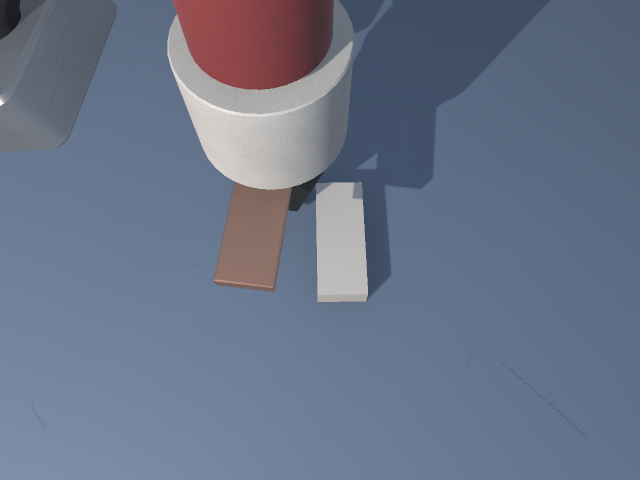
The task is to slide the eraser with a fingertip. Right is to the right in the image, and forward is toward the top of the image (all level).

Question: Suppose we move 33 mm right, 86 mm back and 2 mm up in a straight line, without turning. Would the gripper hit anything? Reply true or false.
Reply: true
